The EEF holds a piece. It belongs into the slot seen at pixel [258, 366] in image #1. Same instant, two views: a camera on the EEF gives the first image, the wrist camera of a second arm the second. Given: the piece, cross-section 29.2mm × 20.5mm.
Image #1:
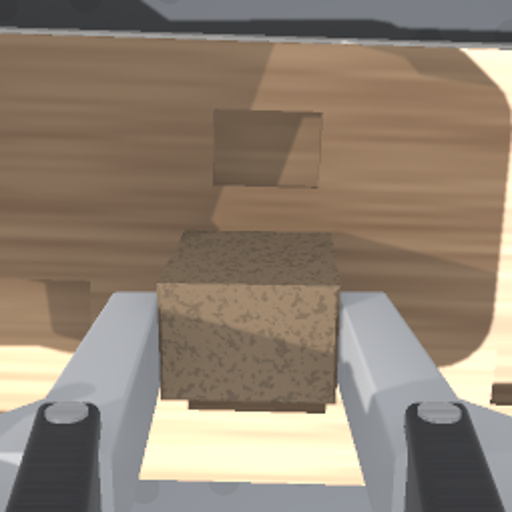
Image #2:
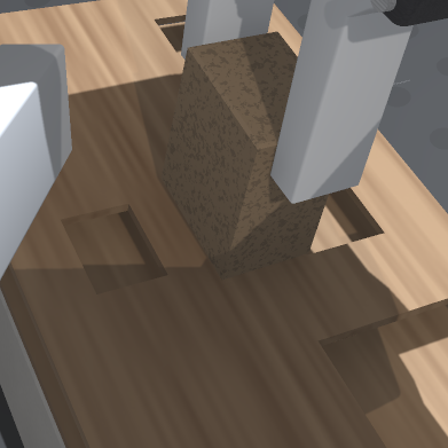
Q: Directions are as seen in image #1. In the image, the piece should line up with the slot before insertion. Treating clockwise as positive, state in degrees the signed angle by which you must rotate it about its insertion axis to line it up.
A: +2°
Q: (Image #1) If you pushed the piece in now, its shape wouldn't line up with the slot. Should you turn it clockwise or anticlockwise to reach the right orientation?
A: Turn it clockwise.
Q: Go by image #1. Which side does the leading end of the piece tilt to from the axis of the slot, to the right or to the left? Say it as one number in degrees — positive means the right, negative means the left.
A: 3
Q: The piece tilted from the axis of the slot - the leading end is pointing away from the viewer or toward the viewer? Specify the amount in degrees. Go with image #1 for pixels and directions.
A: 0°
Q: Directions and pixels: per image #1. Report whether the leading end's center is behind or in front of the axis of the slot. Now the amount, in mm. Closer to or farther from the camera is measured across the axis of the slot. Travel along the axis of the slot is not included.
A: In front, 19.7 mm
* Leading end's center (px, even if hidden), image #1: (257, 279)
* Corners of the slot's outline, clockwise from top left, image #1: (188, 317), (331, 321), (325, 413), (187, 409)
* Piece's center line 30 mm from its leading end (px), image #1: (250, 329)
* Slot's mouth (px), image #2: (310, 197)
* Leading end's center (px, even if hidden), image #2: (233, 217)
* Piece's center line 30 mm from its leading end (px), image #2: (261, 113)
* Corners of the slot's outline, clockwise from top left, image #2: (237, 162), (318, 144), (384, 232), (300, 256)
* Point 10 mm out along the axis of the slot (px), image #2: (318, 163)
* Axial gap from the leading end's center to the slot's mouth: 1.0 mm
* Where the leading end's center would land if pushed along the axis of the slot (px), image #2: (232, 220)
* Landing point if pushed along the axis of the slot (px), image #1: (257, 277)
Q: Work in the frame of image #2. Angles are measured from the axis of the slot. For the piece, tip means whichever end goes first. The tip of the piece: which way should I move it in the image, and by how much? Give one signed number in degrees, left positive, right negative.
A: -2°
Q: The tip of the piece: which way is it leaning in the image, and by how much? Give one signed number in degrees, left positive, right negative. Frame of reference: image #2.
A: 2°
